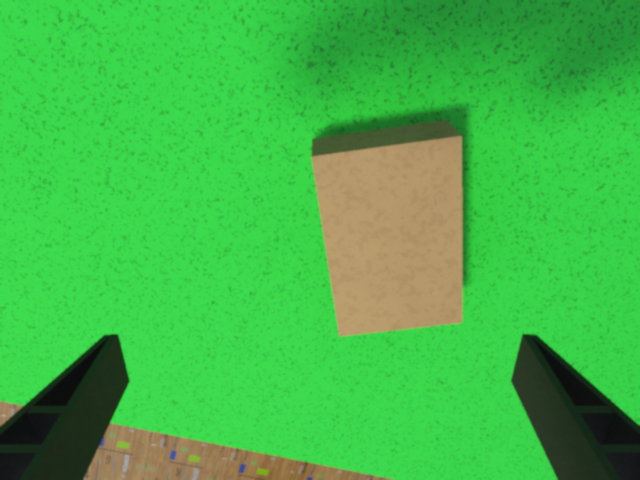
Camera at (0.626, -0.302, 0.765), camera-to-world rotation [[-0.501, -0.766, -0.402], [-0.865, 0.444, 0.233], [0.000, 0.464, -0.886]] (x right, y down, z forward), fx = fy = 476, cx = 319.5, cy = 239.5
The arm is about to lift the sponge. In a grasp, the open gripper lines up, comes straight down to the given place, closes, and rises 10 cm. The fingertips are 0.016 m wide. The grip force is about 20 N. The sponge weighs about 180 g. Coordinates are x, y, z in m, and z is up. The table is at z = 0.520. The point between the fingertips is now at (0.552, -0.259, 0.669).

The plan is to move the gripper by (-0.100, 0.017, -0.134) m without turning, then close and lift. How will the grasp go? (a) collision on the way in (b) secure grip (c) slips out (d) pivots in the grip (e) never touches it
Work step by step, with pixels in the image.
Open fingertips: (294, 328) and (464, 328)
Their height above the table: 0.015 m
Way in: clear.
The fingers overlap it by 0.015 m from their tips.
They meet a corner or a slope.
That's too steep for friction to hold.
Answer: c

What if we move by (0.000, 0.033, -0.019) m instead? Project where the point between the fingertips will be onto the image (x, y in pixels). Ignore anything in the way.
(229, 357)

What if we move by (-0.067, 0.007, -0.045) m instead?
(387, 399)

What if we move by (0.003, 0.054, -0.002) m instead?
(153, 418)
